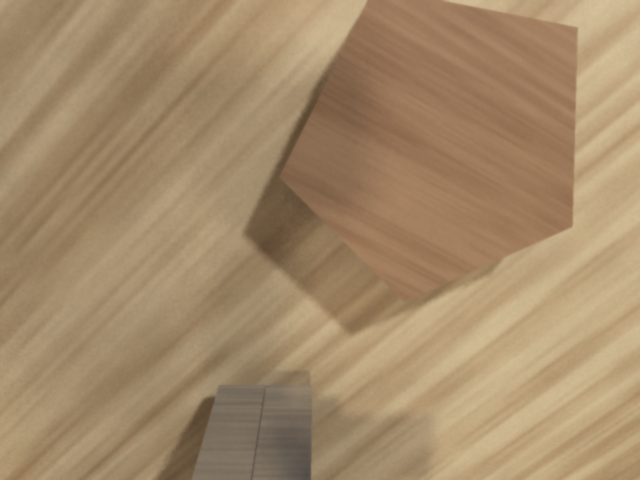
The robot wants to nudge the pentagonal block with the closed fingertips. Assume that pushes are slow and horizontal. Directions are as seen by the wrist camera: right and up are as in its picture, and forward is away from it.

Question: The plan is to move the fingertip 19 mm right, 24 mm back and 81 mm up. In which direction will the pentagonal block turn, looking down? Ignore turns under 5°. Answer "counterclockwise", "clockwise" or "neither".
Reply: clockwise

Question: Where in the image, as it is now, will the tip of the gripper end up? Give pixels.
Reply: (333, 117)
